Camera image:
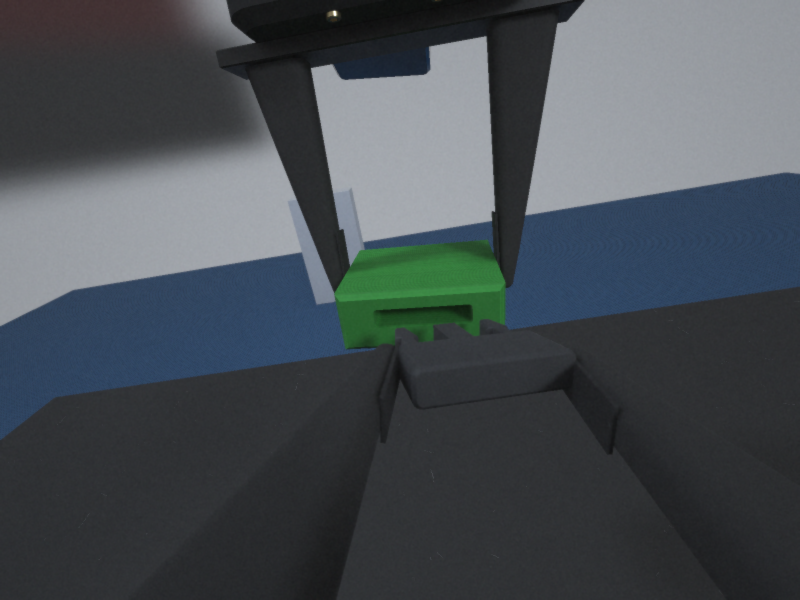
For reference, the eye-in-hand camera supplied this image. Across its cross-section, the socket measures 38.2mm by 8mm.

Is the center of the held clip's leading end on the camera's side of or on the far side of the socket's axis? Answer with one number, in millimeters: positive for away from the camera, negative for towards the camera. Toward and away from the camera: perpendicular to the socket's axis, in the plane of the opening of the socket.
-1.8
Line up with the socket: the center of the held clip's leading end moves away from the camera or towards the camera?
away
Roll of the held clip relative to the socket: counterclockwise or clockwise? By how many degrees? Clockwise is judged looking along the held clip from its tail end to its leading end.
clockwise, 4°
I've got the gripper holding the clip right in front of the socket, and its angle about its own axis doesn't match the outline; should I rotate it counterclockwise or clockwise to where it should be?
Rotate it 4° counterclockwise.
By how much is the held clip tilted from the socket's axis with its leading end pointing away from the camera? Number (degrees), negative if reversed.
16
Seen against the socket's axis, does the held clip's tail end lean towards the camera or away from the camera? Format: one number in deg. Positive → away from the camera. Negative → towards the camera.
-16
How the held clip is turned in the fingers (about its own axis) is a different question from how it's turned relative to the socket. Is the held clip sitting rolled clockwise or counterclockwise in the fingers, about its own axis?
counterclockwise
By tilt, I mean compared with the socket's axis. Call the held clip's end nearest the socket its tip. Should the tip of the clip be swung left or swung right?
It should be swung right.
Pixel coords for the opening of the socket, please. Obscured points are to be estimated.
(422, 316)
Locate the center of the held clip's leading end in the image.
(443, 333)
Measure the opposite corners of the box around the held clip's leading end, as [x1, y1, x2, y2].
[394, 318, 489, 349]
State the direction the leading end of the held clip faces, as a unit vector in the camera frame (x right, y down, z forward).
[-0.19, -0.17, 0.97]
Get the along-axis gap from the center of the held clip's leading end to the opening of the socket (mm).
15.4 mm
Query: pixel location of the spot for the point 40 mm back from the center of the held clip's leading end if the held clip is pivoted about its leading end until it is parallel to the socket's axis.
(446, 415)
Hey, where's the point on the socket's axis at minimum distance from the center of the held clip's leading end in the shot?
(421, 337)
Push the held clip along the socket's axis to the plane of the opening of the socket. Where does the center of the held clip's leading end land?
(443, 313)
